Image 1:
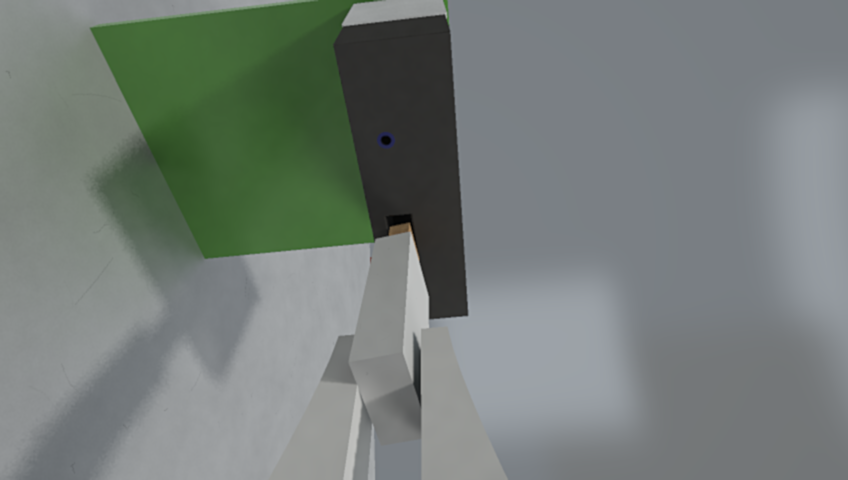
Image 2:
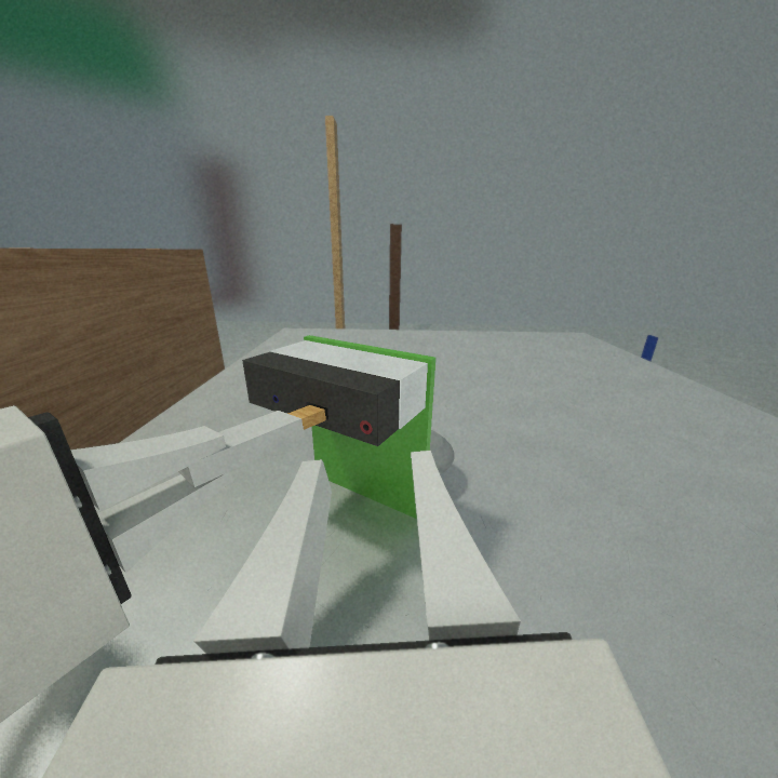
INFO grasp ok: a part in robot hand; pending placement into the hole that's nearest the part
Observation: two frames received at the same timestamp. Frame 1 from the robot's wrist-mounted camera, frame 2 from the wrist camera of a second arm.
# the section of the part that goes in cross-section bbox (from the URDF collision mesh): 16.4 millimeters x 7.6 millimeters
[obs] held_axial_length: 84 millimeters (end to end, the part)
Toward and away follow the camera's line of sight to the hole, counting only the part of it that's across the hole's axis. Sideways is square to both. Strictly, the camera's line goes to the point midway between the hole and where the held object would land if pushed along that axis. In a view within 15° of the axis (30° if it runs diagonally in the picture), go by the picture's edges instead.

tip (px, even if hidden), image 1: (405, 242)
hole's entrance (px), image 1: (401, 235)
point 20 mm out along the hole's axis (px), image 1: (400, 267)
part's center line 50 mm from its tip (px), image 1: (398, 316)
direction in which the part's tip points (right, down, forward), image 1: [0.00, -0.43, 0.90]
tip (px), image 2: (318, 412)
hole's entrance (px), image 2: (317, 412)
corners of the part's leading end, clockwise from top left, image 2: (310, 405), (324, 409), (326, 419), (312, 415)
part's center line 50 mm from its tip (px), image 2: (246, 441)
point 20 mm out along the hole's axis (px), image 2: (295, 423)
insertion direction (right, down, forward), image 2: [0.51, -0.32, 0.79]
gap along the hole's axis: 1.7 mm
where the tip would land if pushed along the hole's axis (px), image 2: (319, 411)
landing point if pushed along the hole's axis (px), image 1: (405, 240)

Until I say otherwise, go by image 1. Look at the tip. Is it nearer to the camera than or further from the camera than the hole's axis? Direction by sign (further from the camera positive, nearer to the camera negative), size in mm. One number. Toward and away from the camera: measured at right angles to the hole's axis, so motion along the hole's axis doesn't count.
2.4

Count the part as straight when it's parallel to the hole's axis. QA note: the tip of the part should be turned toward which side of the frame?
Left

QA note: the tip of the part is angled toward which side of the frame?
Right

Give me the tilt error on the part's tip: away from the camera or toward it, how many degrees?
Away from the camera, 11°

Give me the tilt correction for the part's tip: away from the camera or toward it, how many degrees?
Toward the camera, 11°

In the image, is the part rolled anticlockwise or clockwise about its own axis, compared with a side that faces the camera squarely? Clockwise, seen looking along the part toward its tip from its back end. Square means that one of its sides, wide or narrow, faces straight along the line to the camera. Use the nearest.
anticlockwise

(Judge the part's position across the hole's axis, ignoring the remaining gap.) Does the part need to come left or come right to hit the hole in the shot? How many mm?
Left, 1.5 mm

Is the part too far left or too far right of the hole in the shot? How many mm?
Right, 1.5 mm

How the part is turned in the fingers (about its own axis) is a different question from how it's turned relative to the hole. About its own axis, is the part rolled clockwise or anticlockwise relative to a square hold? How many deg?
anticlockwise, 7°

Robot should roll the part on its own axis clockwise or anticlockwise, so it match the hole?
clockwise

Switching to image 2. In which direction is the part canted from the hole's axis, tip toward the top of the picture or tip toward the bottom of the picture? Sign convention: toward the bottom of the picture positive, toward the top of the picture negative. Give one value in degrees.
6

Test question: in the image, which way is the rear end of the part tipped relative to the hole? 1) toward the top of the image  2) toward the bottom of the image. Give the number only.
1
